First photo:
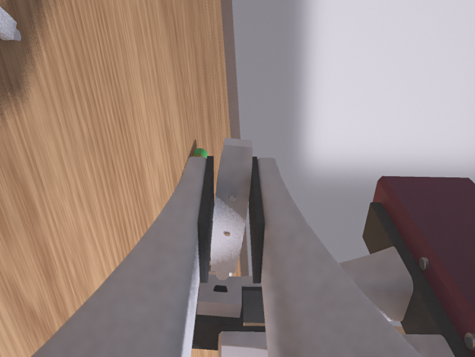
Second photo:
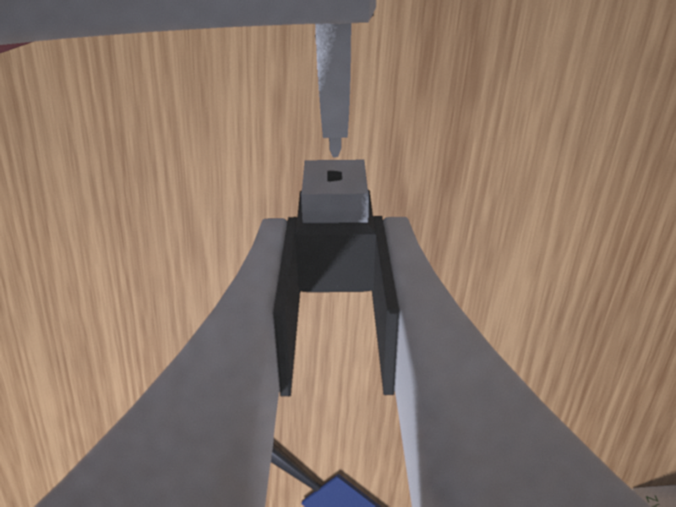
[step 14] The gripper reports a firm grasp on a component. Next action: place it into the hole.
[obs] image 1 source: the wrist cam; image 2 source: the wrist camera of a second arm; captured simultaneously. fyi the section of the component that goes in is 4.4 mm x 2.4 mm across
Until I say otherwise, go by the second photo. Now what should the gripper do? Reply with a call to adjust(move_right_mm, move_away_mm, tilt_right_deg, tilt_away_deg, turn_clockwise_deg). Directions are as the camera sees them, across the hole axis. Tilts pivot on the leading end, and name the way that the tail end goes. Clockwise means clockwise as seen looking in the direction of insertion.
adjust(-0.2, 0.0, 0, 0, 0)
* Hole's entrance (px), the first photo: [220, 288]
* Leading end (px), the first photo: [221, 278]
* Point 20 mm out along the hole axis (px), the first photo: [226, 242]
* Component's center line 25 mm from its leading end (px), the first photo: [229, 218]
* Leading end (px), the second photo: [335, 155]
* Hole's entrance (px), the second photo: [334, 175]
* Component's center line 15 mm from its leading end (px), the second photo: [334, 76]
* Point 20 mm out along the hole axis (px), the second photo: [333, 72]
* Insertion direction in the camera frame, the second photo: [0.01, 0.81, 0.58]
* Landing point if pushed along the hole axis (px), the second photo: [335, 175]
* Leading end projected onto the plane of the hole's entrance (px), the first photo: [220, 288]
